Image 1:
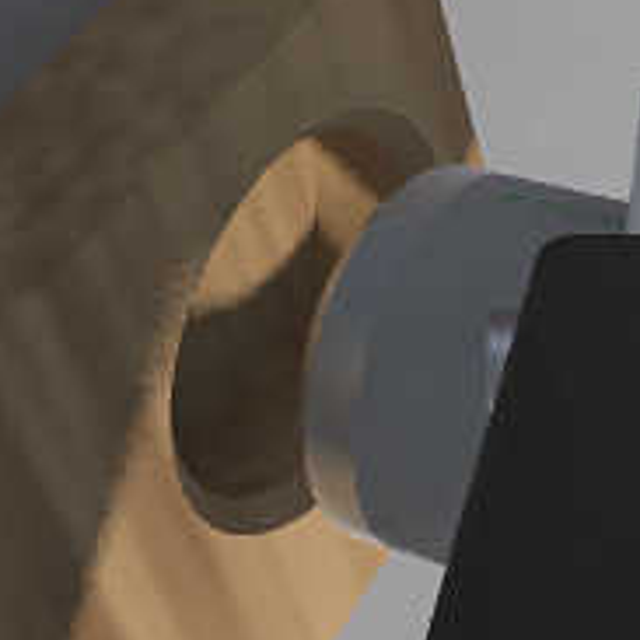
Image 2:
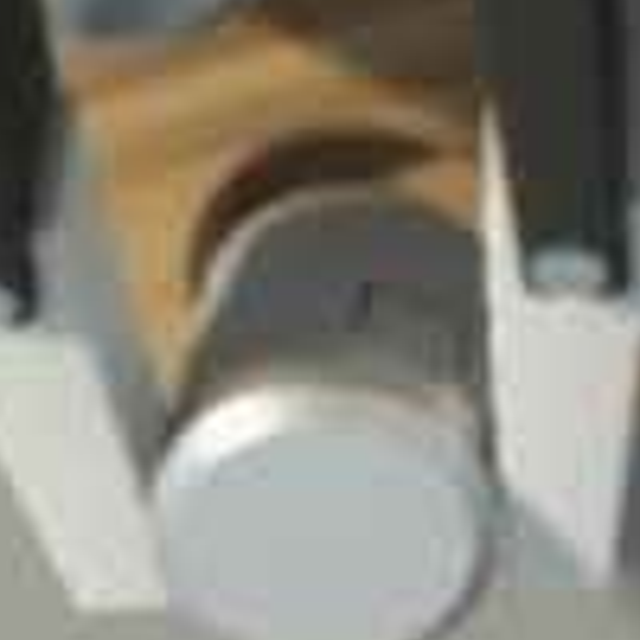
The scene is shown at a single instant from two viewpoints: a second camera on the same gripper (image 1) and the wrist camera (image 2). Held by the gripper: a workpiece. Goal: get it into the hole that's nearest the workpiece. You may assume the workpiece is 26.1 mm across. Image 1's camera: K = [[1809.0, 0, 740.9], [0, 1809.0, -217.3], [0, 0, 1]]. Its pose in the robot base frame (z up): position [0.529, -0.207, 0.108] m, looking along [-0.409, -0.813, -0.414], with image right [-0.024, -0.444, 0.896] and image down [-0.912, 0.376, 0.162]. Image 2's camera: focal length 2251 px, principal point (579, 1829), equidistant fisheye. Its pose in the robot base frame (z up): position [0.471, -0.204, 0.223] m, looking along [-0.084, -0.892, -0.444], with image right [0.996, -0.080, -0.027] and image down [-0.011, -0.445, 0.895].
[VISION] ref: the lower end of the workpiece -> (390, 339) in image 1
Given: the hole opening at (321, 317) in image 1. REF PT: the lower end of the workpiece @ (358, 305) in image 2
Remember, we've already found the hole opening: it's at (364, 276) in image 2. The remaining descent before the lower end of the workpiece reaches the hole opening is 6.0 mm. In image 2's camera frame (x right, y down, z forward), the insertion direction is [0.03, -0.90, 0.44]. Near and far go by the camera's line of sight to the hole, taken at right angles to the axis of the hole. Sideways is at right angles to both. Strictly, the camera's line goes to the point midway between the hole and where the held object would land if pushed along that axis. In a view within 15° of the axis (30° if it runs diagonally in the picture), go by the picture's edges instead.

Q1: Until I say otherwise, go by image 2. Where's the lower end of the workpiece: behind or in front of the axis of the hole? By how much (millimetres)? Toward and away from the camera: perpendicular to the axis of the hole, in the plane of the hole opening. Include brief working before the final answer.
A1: Image 2: leading end at (358, 305), hole at (364, 276)
Image 1: leading end at (390, 339), hole at (321, 317)
Let g be the gap along the axis, d the offset away from image 2's camera, and s the offset to the right in image 2
s ≈ 0.1 mm
In image 2 it looks 2.7 mm out along the axis: 0.42 g + 0.91 d = 2.7
In image 1 it looks 5.2 mm out along the axis: 0.84 g + 0.47 d - 0.25 s = 5.2
Solving: g = 6.1 mm, d = 0.1 mm
Final answer: behind, 0.1 mm

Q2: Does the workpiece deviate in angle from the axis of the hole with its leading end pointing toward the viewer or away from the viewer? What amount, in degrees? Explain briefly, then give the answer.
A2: Leading end at (358, 305)
30 mm back along its center line: (330, 484)
If it were straight, that would be at (318, 465)
The difference has a component of 16.4 px away from the viewer
At about 11.01 px/mm, that's 16.4 / 11.01 = 1.5 mm
Its tail end leans asin(1.5 / 30) = 3° that way, so its leading end points toward the viewer
Final answer: toward, 3 deg

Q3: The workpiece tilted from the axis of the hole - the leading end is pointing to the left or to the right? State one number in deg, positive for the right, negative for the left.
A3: -2
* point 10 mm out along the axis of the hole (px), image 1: (434, 357)
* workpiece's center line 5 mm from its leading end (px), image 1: (450, 355)
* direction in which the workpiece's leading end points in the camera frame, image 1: [-0.92, -0.12, 0.37]
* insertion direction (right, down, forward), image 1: [-0.90, -0.16, 0.41]
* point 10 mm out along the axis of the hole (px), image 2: (353, 322)
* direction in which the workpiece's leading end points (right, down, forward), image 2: [0.00, -0.92, 0.39]
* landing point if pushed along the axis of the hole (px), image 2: (365, 278)
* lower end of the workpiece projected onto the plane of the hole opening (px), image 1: (324, 315)

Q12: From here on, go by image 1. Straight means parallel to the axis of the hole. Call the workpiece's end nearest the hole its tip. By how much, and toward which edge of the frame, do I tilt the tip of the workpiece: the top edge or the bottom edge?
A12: 3° toward the top edge

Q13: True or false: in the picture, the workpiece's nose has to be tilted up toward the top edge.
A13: True
